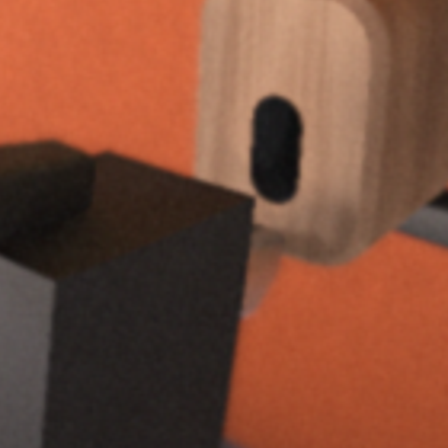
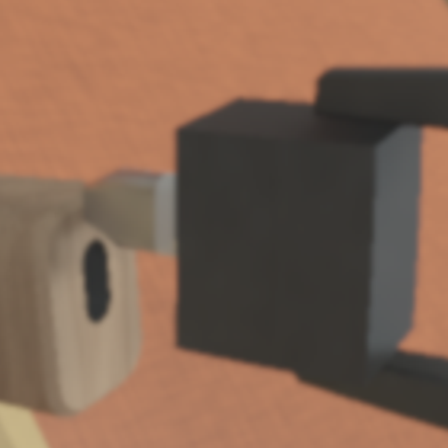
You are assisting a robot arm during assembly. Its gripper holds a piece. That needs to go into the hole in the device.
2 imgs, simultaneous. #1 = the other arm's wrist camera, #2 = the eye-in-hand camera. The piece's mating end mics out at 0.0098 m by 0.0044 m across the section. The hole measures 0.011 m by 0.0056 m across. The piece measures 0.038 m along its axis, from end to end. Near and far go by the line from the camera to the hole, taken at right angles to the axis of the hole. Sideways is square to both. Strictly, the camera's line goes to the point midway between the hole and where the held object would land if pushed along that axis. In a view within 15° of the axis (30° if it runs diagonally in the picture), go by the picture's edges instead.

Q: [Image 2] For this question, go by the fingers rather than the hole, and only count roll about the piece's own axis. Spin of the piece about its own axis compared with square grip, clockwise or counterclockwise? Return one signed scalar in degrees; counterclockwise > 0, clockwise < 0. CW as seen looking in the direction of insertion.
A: 3
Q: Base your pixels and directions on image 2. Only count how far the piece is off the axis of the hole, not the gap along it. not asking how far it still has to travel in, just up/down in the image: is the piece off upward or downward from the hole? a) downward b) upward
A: b
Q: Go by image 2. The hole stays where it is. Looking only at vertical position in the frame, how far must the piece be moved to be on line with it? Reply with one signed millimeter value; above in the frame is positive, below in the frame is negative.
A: -9 mm
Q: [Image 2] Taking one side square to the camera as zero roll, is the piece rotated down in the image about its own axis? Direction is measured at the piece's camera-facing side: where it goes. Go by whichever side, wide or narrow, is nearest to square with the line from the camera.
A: Yes
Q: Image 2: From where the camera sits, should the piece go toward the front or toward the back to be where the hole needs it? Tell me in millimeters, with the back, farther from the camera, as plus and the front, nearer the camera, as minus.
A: +4 mm
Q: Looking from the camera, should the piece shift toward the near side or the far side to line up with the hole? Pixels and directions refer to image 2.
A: Far side
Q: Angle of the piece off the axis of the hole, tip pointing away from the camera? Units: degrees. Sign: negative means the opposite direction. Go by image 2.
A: -2
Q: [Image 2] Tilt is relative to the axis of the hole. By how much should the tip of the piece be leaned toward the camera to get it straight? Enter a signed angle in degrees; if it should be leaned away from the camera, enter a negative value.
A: -2°
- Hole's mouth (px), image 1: [275, 150]
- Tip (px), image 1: [272, 253]
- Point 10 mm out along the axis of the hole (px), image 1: [211, 185]
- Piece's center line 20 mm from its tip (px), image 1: [135, 322]
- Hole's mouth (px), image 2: [97, 281]
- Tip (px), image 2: [88, 201]
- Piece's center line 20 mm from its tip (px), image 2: [239, 225]
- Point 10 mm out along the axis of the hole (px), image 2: [167, 290]
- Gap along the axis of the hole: 0 mm
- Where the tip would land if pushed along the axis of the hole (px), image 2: [86, 201]
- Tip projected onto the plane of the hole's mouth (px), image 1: [274, 251]
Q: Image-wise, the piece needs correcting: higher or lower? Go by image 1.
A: Higher
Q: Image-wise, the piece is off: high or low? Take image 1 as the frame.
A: Low
